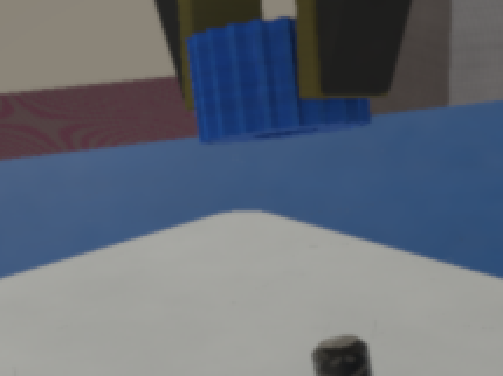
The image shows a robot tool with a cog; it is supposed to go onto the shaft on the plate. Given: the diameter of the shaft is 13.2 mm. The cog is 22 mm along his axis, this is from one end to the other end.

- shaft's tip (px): (338, 341)
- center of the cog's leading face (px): (285, 133)
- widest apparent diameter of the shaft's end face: 40 px
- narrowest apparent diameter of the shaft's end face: 10 px
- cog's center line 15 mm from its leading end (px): (277, 63)
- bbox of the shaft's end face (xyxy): [318, 335, 357, 347]
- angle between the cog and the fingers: 4.6 degrees
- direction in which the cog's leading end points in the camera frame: [0.11, 0.97, 0.20]
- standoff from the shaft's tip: 47 mm
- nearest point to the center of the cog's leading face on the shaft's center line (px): (301, 133)
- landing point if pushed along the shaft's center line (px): (322, 335)
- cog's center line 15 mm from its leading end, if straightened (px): (272, 63)
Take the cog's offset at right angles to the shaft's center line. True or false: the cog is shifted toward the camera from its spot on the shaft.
False
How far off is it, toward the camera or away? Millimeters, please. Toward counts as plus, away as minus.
-7 mm
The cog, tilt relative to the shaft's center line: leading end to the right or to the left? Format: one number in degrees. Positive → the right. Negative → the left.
-4.1
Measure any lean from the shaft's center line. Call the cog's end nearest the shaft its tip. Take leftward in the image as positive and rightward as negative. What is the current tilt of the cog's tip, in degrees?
4.1°
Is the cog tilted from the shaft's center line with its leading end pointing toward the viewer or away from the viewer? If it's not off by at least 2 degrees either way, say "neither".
toward
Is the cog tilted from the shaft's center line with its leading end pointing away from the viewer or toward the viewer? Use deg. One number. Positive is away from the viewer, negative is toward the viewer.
-8.5
